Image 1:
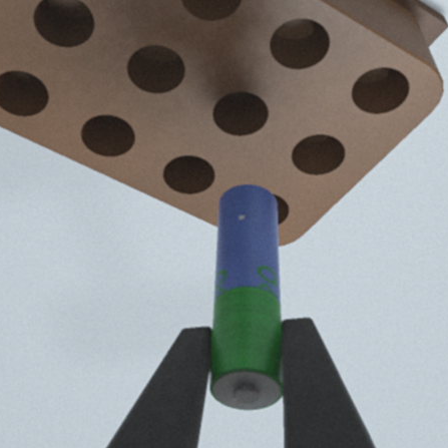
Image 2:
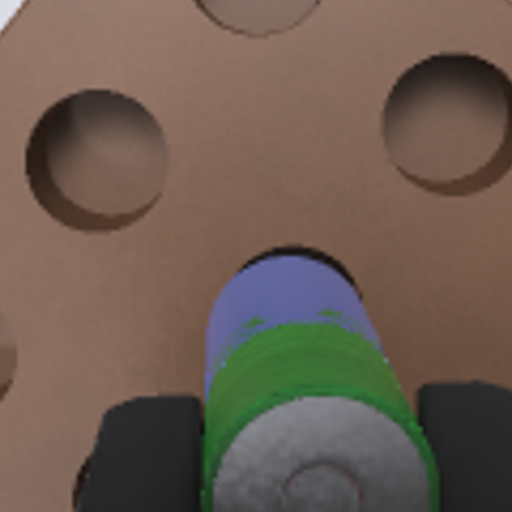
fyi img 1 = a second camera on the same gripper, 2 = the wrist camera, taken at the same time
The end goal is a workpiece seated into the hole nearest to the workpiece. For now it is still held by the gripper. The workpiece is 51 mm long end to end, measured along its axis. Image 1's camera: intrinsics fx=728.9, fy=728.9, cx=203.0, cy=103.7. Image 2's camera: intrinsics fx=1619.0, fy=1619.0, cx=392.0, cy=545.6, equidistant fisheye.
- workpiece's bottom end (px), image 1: [247, 204]
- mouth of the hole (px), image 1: [240, 114]
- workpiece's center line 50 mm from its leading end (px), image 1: [246, 391]
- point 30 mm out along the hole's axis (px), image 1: [243, 189]
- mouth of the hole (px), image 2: [292, 316]
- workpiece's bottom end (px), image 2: [287, 334]
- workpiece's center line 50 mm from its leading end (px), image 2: [321, 501]
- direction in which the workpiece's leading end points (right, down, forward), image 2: [-0.10, -0.32, 0.94]
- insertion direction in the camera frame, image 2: [-0.06, -0.33, 0.94]
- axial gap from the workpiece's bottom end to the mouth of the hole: 30.8 mm
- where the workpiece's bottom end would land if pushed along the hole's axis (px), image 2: [287, 277]
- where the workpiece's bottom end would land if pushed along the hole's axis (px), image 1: [244, 126]
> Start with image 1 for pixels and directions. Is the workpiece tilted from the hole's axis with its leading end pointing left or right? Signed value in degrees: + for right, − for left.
2
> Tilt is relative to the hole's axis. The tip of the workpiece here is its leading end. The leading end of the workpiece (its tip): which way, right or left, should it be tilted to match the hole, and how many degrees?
Left, 2°
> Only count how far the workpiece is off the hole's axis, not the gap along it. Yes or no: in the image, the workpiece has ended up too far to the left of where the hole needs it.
No
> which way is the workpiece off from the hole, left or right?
right
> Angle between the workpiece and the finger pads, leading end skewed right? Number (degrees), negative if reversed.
2
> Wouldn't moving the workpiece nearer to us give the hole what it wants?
Yes
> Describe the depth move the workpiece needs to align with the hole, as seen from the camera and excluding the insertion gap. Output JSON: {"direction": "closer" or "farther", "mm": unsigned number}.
{"direction": "closer", "mm": 4.3}
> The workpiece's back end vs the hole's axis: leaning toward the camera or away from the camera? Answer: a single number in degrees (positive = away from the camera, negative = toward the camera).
0
